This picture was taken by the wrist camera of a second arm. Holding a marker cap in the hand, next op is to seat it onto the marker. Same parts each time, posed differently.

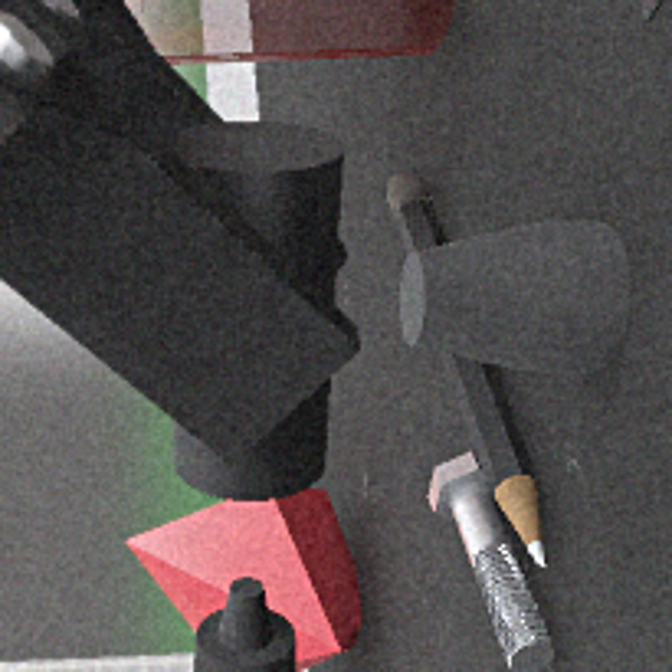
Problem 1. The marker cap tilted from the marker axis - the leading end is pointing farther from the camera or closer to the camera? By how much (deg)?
0°
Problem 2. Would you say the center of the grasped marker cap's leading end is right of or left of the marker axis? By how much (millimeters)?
0.0 mm
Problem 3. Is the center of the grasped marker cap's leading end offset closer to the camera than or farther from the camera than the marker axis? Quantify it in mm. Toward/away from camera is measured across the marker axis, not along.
0.0 mm

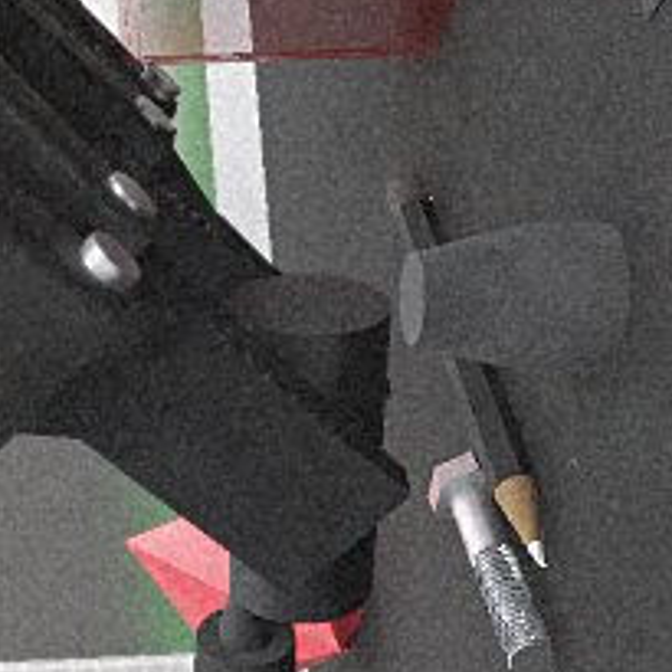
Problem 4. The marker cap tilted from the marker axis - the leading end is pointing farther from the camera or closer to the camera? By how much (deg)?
closer, 1°
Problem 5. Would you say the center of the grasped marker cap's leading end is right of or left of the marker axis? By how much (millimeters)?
right, 5.9 mm
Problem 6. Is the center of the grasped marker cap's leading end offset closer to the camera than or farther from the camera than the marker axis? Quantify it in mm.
farther, 0.5 mm

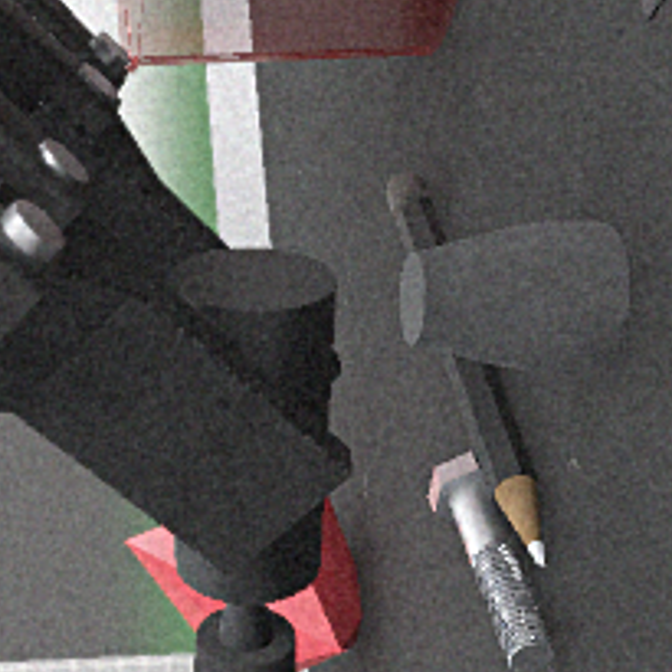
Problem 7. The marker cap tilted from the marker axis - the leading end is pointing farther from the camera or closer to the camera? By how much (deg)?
0°
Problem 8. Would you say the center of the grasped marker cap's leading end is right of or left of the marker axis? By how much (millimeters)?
0.0 mm
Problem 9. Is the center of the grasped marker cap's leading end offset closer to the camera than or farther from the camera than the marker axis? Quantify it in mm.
closer, 0.1 mm

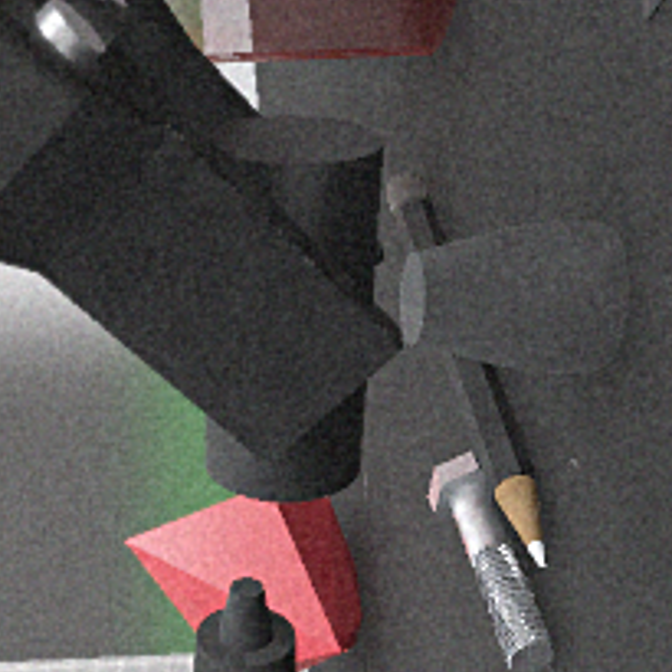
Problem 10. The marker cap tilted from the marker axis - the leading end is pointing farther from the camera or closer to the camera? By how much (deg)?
closer, 1°
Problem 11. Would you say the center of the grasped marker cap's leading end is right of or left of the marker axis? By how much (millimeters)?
right, 3.4 mm
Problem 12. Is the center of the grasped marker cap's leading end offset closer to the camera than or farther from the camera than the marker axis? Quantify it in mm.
closer, 2.1 mm

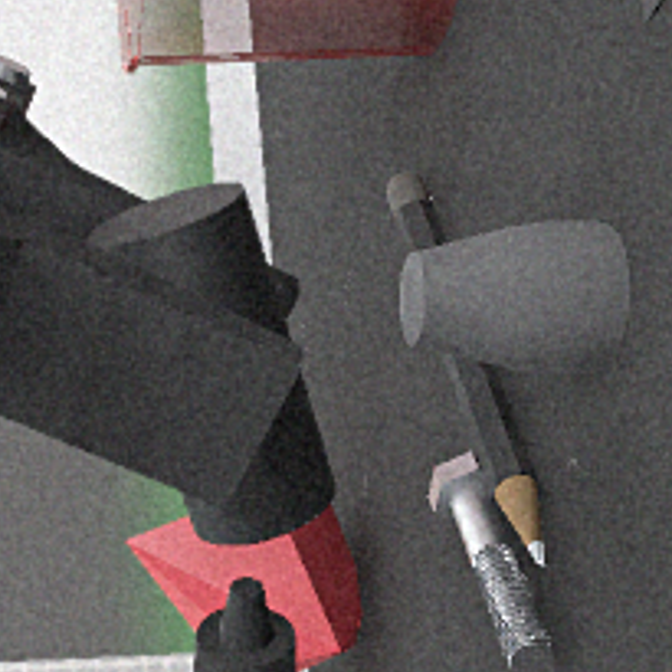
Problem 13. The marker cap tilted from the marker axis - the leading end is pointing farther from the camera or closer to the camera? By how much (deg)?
closer, 5°
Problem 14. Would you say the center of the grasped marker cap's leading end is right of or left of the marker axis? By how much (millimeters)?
right, 1.8 mm
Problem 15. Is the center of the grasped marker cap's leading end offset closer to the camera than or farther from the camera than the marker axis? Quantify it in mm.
farther, 0.7 mm

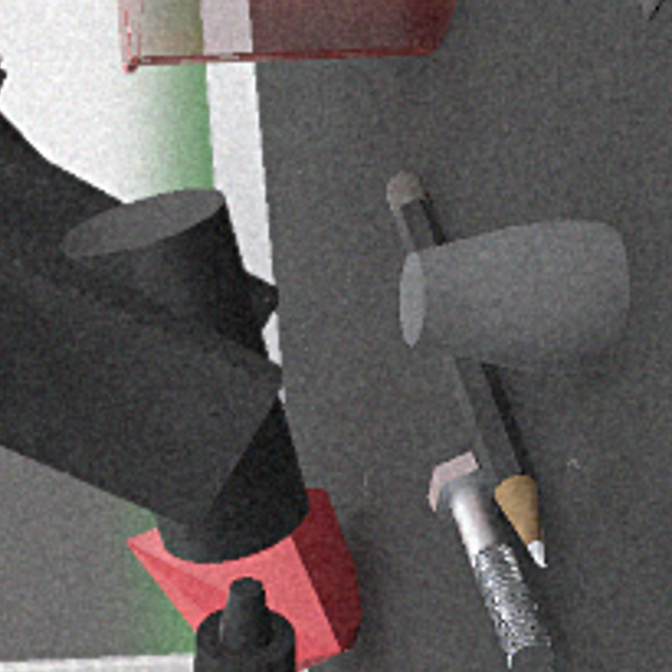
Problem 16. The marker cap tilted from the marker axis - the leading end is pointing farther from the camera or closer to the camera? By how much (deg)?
closer, 3°
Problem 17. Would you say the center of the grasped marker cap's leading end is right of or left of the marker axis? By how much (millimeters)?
left, 1.3 mm
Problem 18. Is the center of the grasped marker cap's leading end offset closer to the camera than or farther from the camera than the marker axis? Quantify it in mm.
closer, 3.2 mm

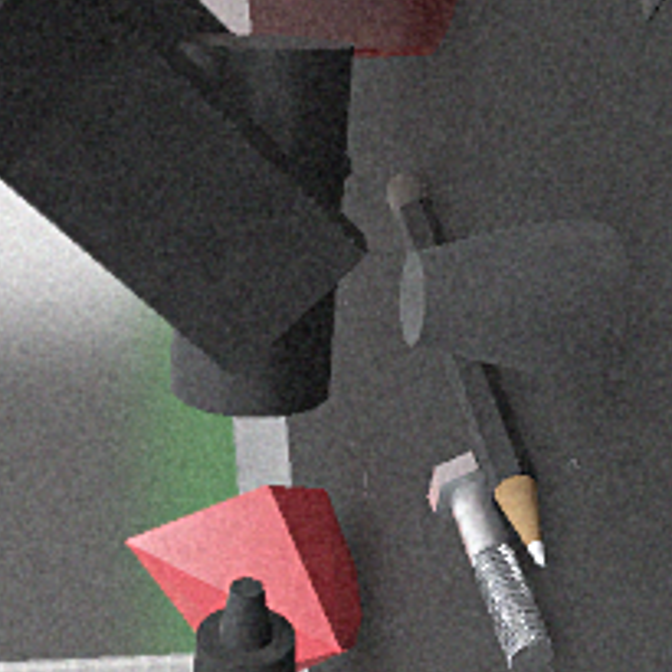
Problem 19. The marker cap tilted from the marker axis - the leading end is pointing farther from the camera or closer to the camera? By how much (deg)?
closer, 8°
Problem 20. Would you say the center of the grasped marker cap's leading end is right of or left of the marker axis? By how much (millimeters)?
left, 0.1 mm
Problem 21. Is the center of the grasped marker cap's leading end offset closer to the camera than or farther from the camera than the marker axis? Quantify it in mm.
0.0 mm

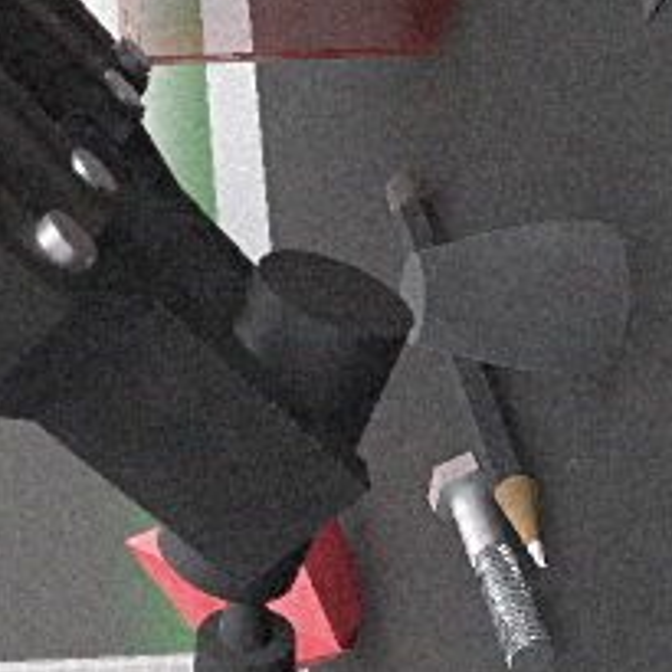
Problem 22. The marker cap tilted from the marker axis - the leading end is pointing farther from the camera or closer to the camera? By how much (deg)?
farther, 2°
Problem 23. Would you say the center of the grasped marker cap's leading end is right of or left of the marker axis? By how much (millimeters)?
left, 2.4 mm
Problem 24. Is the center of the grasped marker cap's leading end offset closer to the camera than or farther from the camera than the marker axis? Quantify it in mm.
closer, 0.2 mm
